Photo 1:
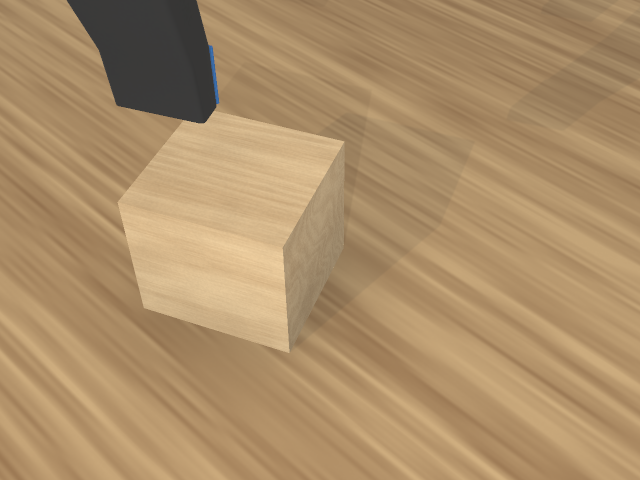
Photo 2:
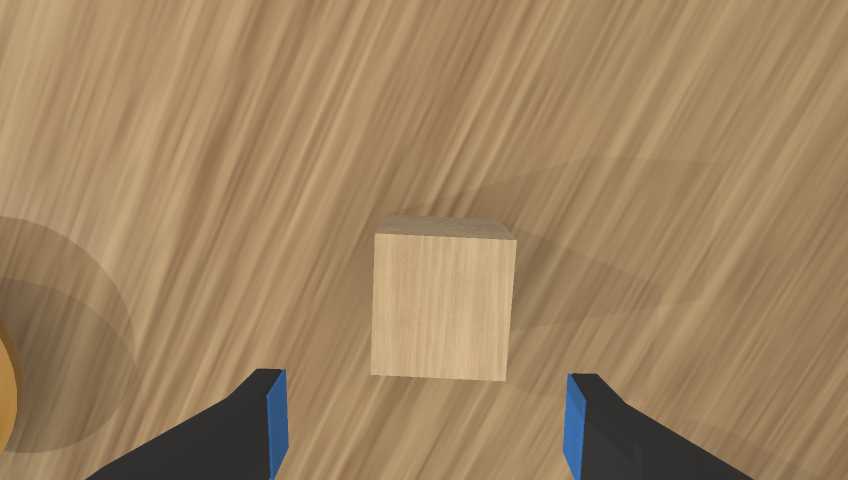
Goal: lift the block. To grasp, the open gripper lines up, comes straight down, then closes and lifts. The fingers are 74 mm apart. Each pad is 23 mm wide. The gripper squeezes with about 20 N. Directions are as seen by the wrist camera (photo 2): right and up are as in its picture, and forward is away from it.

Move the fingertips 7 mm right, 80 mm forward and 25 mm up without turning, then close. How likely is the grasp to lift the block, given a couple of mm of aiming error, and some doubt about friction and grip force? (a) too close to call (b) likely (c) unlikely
b

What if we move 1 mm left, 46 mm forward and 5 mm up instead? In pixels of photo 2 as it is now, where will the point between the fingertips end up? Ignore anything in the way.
(421, 354)
